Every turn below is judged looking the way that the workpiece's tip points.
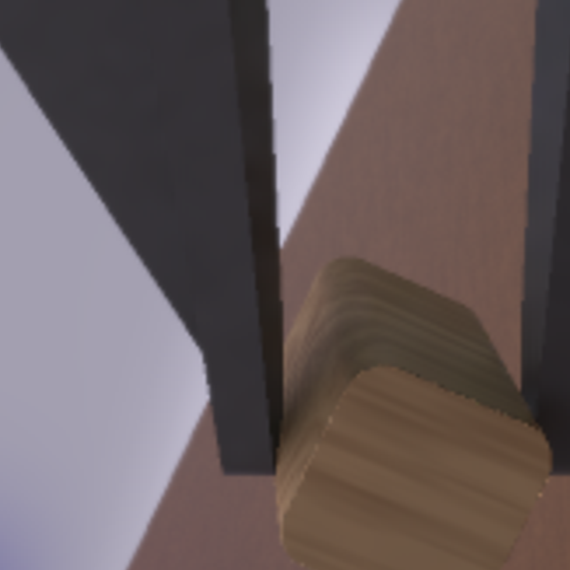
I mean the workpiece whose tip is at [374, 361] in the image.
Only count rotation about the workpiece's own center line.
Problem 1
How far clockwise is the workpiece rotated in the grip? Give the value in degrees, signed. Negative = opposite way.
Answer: 26
